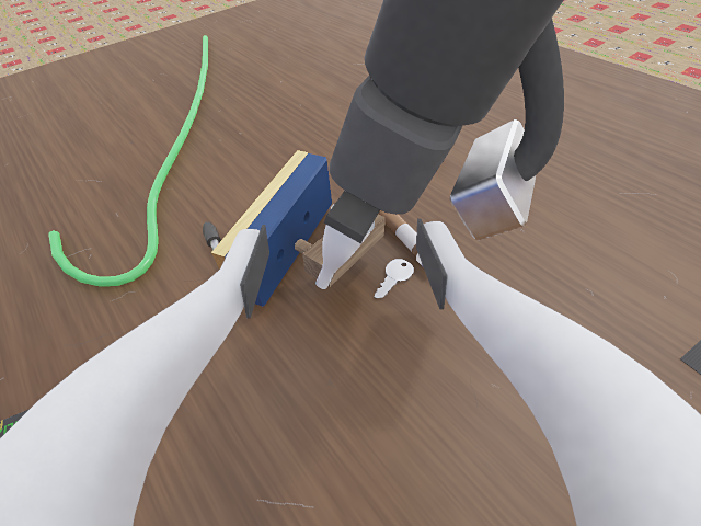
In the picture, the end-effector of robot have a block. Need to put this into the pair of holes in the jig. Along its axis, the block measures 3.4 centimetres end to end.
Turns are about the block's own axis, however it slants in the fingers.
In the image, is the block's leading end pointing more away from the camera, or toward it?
away

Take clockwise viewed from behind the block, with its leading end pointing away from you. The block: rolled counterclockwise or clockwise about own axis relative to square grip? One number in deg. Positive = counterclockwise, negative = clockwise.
0
